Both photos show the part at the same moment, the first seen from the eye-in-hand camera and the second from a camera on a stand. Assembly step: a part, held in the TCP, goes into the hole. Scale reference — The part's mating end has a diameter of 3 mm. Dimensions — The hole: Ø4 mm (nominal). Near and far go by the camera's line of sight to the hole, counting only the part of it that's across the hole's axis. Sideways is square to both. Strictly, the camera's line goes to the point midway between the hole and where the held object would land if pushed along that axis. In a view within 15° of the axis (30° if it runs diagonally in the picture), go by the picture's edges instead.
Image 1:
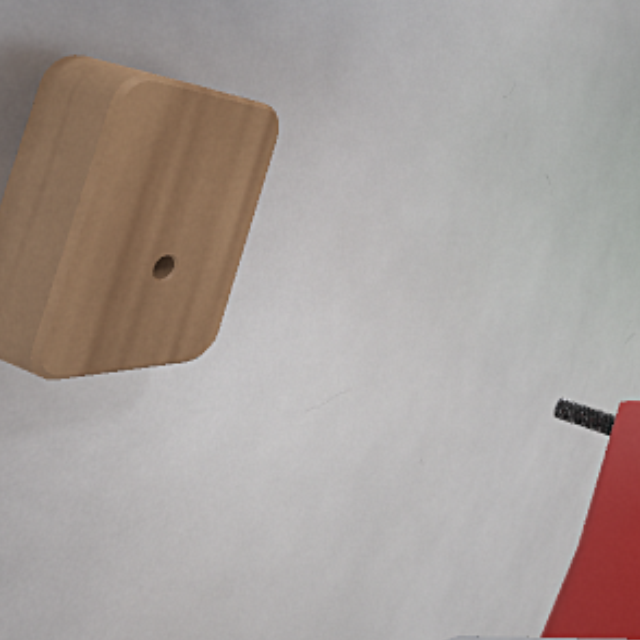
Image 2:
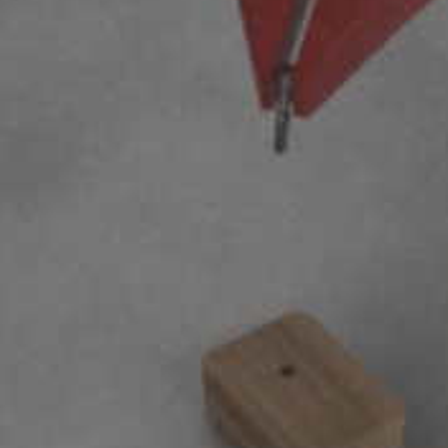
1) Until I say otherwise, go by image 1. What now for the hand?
Tilt the part's rear end 4° away from the camera, pivoting on its tip. Shift the part 2 mm towards the camera. Then push it straight in.
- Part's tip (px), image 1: (558, 407)
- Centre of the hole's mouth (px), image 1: (165, 268)
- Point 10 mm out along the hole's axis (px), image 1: (212, 285)
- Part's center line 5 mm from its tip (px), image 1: (589, 417)
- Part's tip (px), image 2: (280, 150)
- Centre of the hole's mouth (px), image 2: (285, 370)
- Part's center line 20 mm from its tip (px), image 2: (286, 74)
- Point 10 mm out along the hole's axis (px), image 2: (285, 343)
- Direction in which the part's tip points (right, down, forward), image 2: [-0.11, 0.69, 0.71]
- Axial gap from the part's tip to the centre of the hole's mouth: 73 mm
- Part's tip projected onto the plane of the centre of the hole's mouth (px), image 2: (280, 372)
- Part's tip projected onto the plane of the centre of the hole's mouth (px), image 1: (172, 269)
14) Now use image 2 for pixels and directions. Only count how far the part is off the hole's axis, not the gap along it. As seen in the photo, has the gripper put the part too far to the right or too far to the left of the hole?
It has put it too far to the left.
